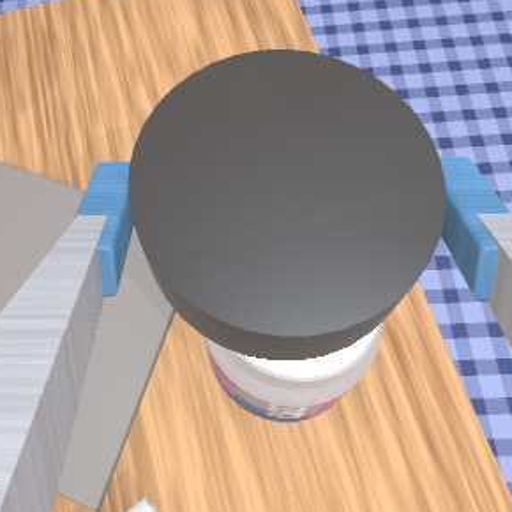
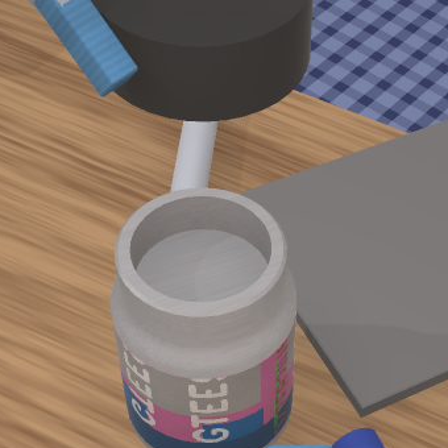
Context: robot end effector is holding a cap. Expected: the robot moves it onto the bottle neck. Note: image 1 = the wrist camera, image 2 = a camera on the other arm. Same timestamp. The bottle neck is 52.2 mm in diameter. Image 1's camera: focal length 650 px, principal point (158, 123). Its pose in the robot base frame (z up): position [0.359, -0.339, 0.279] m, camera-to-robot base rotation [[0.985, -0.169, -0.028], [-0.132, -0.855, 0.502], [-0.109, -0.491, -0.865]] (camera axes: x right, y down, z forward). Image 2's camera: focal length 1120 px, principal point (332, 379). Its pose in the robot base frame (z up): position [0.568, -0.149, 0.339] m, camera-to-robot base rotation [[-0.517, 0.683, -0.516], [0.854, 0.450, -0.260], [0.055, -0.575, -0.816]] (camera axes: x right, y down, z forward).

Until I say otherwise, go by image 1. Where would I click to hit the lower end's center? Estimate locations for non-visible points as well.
(275, 221)
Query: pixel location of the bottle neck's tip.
(295, 288)
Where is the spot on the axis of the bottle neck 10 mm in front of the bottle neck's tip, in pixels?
(297, 278)
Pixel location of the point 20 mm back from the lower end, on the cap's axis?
(280, 182)
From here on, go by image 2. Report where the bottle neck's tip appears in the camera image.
(201, 247)
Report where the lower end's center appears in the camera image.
(203, 49)
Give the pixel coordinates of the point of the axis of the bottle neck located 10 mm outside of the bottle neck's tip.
(199, 224)
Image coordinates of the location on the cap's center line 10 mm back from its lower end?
(202, 16)
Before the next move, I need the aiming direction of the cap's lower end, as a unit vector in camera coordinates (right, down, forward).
[-0.05, 0.57, 0.82]
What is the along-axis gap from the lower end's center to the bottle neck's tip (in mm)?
66.1 mm
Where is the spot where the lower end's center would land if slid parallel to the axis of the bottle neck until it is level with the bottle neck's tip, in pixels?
(211, 224)
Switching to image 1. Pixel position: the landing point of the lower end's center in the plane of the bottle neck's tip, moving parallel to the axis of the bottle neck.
(265, 302)
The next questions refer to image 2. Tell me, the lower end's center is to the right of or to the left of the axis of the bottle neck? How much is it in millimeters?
Right, 3.6 mm
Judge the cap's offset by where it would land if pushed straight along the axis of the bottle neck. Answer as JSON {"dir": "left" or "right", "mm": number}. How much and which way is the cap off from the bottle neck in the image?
{"dir": "right", "mm": 3.6}
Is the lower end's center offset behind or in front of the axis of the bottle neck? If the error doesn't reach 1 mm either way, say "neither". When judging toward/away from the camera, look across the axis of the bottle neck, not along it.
Behind
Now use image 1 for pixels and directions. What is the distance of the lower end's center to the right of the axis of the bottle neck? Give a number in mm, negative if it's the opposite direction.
-7.6
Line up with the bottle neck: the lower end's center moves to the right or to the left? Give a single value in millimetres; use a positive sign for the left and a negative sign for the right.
-7.6
